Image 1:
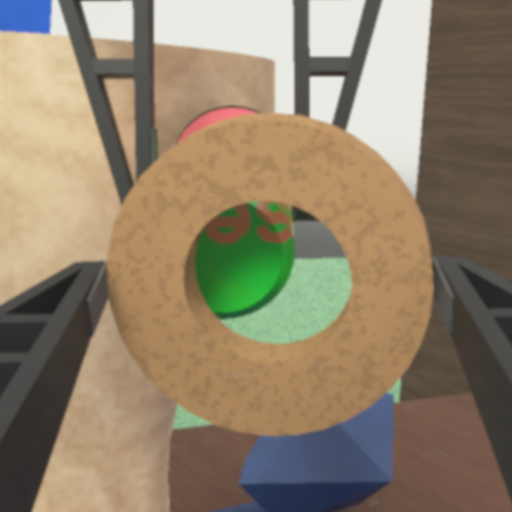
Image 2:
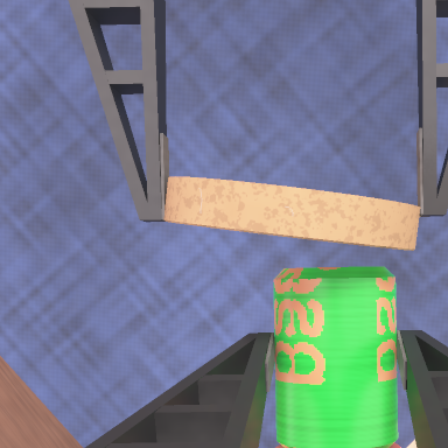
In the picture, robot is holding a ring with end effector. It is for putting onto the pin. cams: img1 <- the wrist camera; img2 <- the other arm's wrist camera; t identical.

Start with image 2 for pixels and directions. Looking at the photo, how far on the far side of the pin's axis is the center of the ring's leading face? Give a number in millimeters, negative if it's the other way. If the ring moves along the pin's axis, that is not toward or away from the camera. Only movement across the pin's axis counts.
0

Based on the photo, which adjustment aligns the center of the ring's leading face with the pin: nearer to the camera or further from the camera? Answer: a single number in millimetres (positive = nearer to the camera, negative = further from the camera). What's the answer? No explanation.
0

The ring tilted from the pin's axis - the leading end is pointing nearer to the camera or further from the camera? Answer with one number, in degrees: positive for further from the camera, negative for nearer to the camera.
+3

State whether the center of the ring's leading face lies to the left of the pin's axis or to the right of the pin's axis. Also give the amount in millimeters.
Left, 8 mm

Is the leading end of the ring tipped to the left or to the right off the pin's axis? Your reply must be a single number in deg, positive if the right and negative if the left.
-8

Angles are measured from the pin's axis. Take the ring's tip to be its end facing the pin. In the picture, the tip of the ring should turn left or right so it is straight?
right
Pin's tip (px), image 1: [221, 255]
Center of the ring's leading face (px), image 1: [273, 267]
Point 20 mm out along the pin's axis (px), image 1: [215, 301]
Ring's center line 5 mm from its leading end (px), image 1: [269, 276]
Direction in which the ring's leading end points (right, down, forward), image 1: [0.13, -0.21, 0.97]
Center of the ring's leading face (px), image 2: [290, 235]
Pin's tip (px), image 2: [334, 267]
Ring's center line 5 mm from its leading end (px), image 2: [293, 209]
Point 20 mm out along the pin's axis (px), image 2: [332, 162]
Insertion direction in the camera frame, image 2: [0.02, 1.00, 0.03]
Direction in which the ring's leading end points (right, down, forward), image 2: [-0.12, 0.99, 0.08]
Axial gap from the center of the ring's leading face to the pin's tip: 6 mm
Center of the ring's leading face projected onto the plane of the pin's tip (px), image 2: [291, 268]
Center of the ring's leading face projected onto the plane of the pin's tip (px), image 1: [273, 254]

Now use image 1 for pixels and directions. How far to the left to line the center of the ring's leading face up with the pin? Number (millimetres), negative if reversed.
+8

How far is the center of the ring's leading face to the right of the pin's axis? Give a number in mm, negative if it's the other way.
+8
